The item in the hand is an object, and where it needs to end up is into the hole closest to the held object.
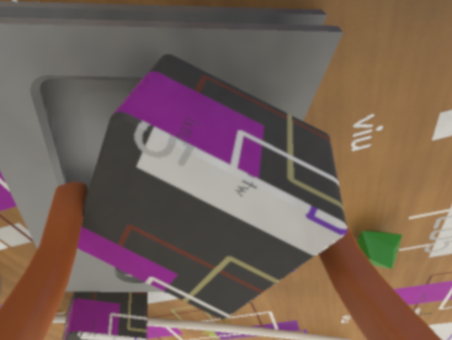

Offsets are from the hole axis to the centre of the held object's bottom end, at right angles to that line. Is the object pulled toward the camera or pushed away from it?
pulled
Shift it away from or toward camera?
Away
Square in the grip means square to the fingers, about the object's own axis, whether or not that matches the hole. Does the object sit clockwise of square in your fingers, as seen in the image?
Yes
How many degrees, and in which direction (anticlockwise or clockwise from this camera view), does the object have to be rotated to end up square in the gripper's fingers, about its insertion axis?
19°, anticlockwise
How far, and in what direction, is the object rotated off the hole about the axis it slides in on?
18 degrees clockwise
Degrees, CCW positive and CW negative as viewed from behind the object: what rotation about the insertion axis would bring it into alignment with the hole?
18°
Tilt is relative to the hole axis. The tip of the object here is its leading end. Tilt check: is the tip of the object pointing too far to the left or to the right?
right
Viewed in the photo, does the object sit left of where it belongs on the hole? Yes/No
No
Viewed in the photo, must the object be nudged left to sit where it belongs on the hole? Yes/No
Yes
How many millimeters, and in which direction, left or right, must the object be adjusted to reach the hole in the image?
22.7 mm, left
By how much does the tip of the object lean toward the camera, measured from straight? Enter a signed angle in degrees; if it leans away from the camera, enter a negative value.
-8°
